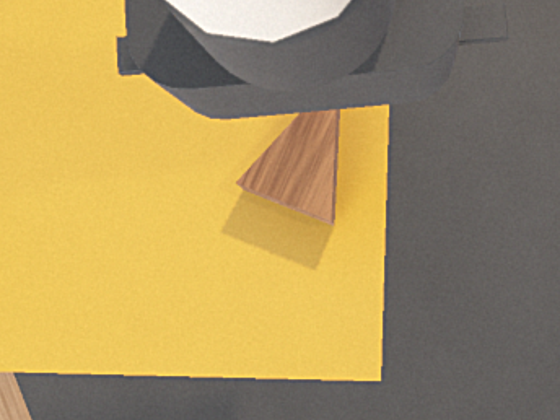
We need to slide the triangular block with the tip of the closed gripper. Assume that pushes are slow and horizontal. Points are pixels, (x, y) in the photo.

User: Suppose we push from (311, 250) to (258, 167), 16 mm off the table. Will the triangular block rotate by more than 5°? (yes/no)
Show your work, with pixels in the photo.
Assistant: In the photo, it goes mostly up.
The center of mass is at (304, 161).
The push's line passes left of the center of mass.
Pushing up, left of the center of mass, turns it clockwise.
Answer: yes
